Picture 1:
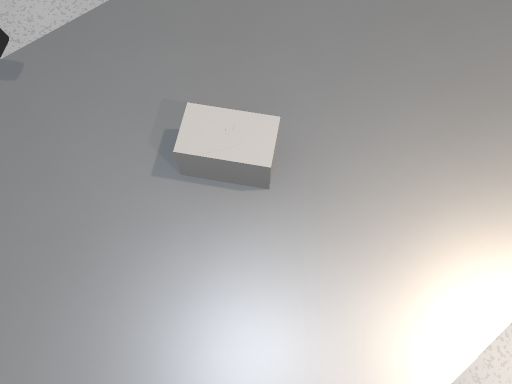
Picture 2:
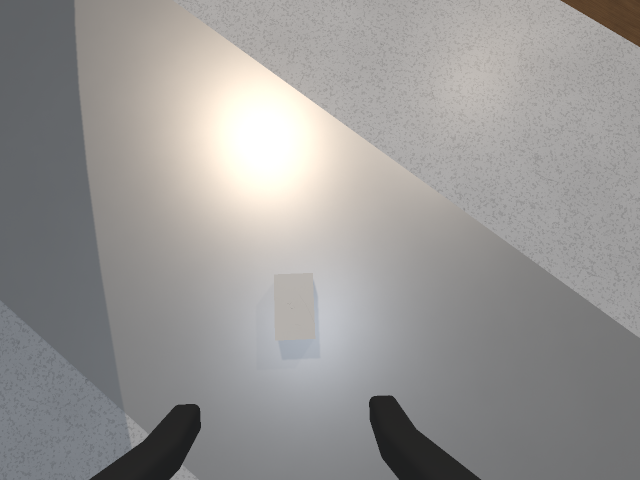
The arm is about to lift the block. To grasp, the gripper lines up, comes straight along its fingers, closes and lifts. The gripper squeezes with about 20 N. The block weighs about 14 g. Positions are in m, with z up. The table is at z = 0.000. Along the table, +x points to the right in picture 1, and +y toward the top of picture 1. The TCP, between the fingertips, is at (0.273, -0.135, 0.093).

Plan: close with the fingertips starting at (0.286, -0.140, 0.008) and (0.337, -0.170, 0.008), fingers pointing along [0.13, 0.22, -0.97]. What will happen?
It slips out as the fingers close.
